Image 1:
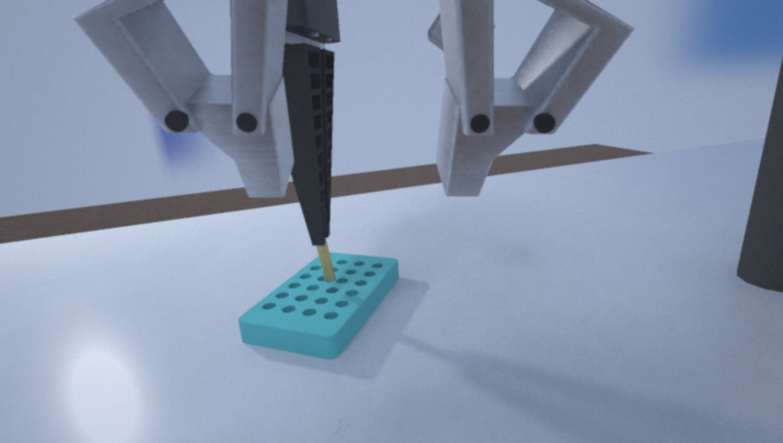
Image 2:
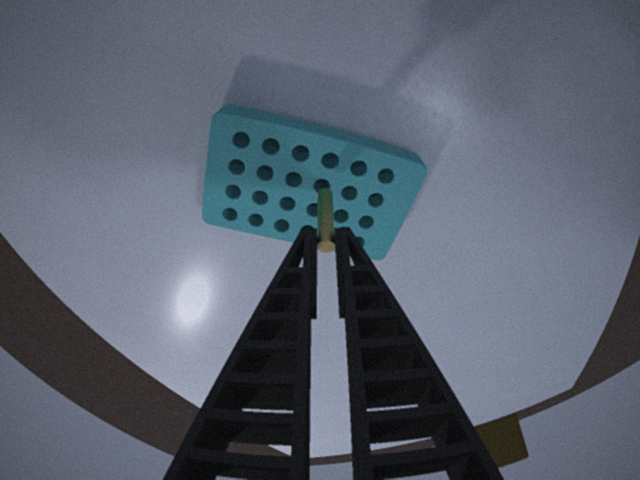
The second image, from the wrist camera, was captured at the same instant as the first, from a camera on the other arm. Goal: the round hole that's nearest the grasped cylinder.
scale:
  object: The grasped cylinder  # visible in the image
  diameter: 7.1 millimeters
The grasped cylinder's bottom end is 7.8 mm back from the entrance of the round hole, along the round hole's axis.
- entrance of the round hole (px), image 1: (332, 290)
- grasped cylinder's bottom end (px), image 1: (330, 280)
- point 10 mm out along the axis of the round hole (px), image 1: (330, 276)
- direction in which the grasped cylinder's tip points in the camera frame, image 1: [0.19, 0.94, 0.30]
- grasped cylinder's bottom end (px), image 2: (325, 194)
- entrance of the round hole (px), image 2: (321, 186)
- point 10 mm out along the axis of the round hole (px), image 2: (322, 196)
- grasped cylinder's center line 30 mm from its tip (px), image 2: (326, 239)
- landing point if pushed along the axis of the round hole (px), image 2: (325, 186)
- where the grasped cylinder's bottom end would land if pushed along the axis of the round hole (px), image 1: (331, 291)
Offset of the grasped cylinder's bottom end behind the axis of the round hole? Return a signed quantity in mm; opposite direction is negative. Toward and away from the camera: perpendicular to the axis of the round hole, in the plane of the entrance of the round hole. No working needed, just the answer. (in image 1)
-1.5
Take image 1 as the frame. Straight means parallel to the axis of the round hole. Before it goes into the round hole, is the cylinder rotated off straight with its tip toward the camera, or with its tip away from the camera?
It's rotated with its tip toward the camera.
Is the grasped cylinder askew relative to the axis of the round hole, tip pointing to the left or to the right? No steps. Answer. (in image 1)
right
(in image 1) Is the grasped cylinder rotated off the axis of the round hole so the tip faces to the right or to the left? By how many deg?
right, 7°
